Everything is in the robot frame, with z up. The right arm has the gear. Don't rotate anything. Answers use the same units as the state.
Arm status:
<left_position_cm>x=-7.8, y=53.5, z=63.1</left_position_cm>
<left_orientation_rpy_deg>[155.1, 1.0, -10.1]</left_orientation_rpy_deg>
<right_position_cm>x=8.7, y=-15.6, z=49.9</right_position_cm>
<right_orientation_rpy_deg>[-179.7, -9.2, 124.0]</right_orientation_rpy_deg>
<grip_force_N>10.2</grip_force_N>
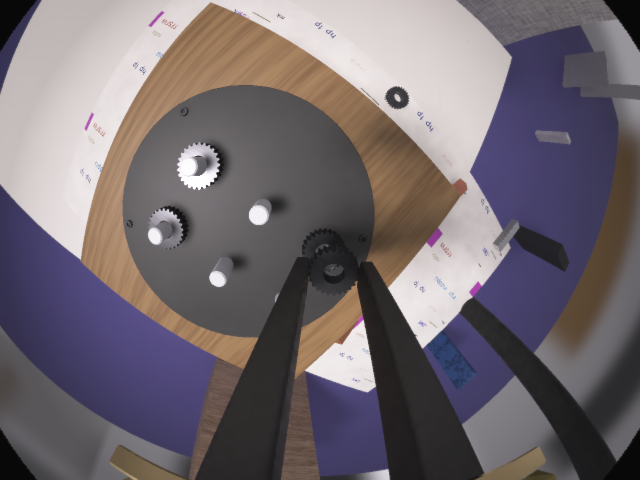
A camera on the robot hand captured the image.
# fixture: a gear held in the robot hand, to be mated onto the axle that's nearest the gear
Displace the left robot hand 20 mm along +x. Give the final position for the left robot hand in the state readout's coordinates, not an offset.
x=-5.8, y=53.5, z=63.1
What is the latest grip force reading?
10.2 N
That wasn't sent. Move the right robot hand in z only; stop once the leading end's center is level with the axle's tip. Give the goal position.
x=8.7, y=-15.6, z=49.6
